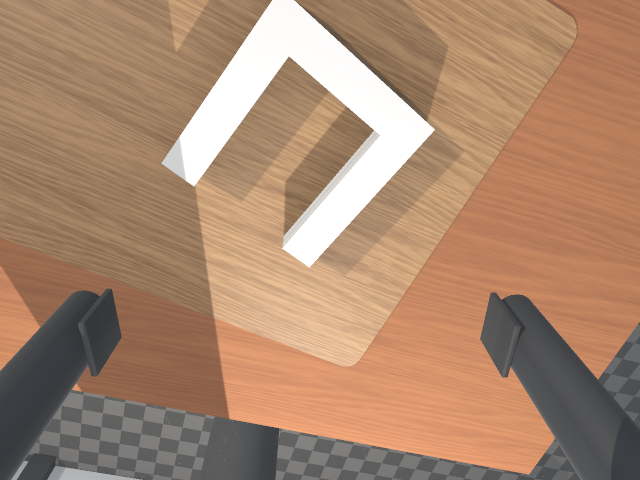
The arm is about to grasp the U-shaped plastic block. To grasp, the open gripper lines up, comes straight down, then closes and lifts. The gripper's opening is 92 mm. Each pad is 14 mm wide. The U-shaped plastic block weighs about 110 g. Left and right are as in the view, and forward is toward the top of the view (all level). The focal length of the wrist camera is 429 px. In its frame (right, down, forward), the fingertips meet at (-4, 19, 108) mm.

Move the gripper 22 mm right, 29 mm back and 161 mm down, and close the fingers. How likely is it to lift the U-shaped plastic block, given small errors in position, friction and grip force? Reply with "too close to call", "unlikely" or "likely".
likely

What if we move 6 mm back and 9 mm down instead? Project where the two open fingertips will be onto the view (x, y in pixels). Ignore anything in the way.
(133, 312) and (468, 314)

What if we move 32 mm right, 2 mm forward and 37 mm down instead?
(260, 241) and (537, 244)

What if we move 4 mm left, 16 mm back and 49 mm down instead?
(169, 273) and (418, 276)

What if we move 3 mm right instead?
(131, 312) and (497, 315)

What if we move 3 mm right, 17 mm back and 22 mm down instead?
(165, 317) and (457, 319)

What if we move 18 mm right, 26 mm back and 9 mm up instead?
(193, 417) and (548, 416)

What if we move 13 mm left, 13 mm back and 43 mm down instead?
(138, 271) and (398, 274)

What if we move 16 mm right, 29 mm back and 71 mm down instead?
(235, 273) and (449, 275)
